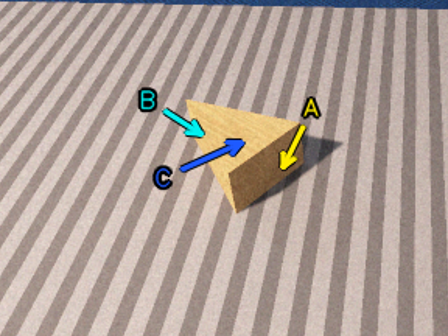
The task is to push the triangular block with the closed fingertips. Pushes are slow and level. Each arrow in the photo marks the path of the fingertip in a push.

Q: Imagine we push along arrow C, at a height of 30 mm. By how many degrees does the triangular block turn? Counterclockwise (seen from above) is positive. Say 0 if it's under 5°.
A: 31
